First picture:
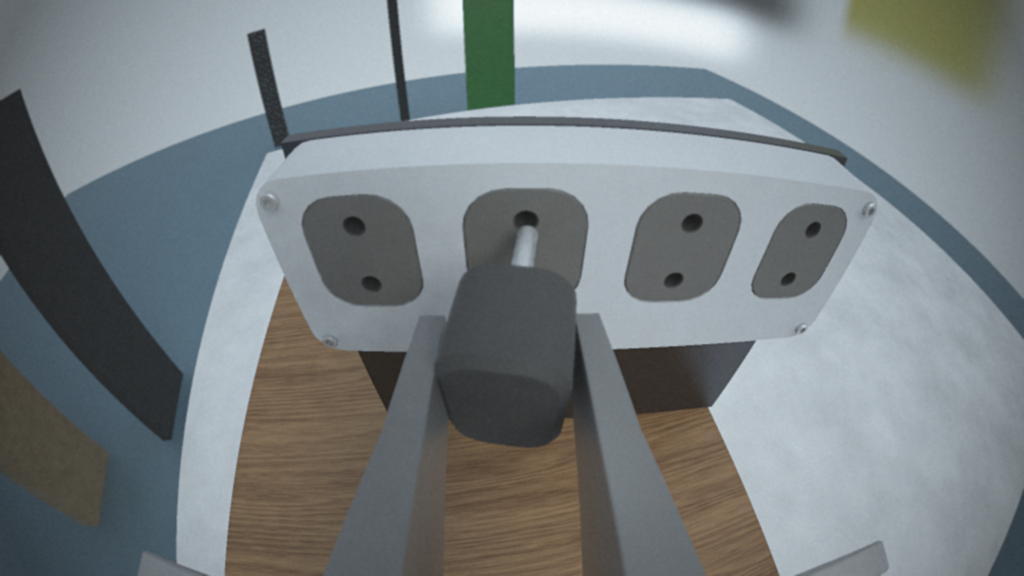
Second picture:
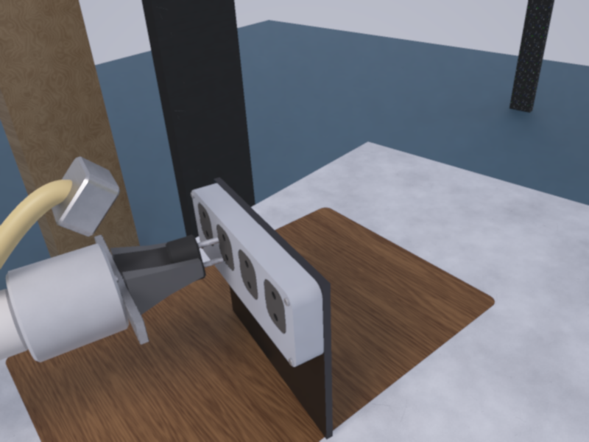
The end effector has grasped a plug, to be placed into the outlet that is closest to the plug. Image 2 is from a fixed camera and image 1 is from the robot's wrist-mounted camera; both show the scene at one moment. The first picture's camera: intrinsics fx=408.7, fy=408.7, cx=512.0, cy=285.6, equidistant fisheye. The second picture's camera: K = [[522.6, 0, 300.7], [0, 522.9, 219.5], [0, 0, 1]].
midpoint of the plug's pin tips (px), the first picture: [527, 263]
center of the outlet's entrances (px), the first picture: [525, 253]
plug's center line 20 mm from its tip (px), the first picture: [515, 331]
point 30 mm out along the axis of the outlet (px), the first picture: [531, 353]
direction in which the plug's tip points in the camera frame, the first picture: [0.14, -0.73, 0.67]
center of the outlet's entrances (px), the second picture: [225, 247]
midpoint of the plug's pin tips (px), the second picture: [221, 249]
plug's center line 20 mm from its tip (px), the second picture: [196, 257]
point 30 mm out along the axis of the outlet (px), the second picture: [188, 260]
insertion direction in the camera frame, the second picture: [0.86, -0.30, 0.41]
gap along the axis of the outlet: 4 mm
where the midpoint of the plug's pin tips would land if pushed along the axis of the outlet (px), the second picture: [225, 247]
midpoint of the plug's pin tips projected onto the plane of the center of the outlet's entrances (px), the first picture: [526, 253]

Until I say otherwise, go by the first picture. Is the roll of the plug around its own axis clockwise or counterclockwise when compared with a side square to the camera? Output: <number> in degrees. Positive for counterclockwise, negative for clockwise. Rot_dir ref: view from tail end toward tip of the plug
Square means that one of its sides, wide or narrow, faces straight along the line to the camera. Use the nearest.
6

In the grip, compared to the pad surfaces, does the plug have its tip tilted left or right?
right

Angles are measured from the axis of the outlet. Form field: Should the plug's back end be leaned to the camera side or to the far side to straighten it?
The back end should be leaned 3° to the camera side.
